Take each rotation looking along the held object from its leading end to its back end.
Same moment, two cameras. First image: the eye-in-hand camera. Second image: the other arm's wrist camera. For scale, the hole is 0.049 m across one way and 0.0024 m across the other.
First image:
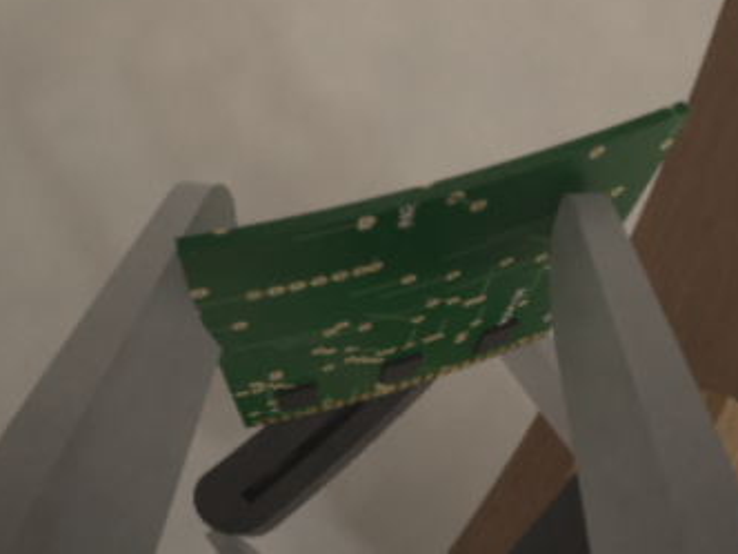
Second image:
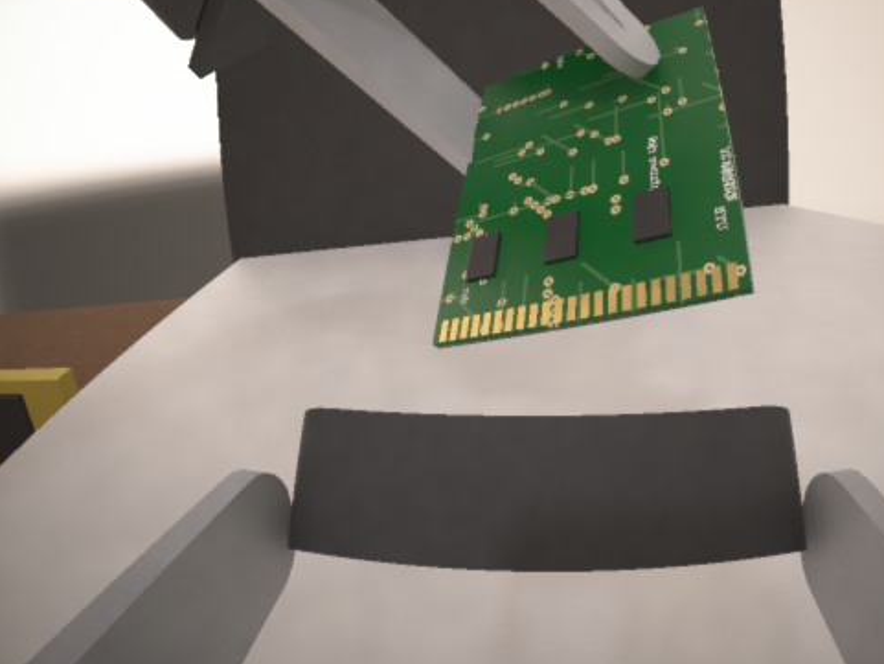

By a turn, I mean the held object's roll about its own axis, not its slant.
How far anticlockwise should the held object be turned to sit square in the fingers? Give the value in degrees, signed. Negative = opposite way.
23
